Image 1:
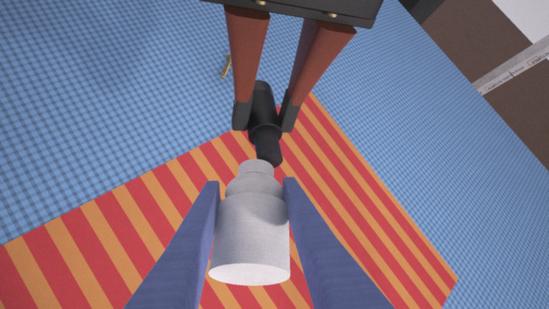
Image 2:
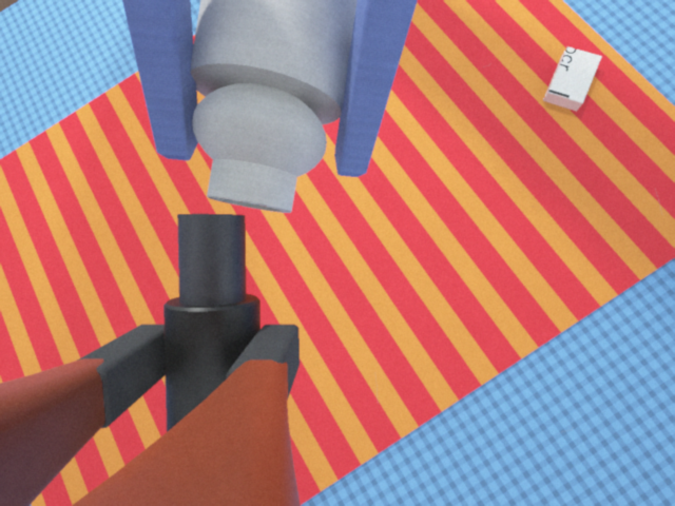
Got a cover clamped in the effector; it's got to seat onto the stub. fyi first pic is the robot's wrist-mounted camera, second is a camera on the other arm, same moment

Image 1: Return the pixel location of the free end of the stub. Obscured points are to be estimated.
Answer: x=270, y=161
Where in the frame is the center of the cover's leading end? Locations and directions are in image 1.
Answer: x=256, y=169
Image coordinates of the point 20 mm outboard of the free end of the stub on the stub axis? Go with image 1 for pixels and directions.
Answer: x=275, y=190
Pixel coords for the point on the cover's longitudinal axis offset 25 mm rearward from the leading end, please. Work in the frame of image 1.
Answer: x=253, y=207
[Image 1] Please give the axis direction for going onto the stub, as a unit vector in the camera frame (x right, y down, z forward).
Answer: [-0.16, -0.77, 0.61]
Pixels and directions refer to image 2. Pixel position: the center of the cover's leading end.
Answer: x=250, y=205
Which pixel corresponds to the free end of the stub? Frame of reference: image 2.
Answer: x=212, y=215
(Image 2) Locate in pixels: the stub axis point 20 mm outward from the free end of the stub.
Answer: x=210, y=129
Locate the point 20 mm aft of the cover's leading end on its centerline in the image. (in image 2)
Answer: x=263, y=125
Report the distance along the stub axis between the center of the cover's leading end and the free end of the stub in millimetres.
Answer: 2.5 mm
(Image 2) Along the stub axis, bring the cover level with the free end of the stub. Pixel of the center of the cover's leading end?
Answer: x=250, y=215
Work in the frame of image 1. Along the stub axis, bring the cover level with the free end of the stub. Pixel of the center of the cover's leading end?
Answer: x=255, y=165
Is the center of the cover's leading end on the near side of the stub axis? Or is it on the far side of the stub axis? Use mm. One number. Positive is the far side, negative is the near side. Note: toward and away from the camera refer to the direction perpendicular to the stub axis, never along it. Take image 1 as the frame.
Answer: 1.9
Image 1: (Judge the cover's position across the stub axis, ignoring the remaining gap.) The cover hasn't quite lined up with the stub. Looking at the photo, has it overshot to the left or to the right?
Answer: It has overshot to the left.
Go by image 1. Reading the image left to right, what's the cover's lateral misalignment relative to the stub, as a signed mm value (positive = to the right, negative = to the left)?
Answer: -8.8 mm
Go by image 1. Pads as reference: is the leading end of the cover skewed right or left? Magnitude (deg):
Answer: Right, 6°
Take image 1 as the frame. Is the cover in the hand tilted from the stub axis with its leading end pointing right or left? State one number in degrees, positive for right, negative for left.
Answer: 10
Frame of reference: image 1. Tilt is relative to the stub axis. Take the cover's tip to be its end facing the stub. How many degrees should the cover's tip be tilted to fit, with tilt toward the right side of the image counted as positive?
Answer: -10°
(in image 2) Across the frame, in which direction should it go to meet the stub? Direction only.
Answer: left
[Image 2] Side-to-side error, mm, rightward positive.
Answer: 8.8 mm
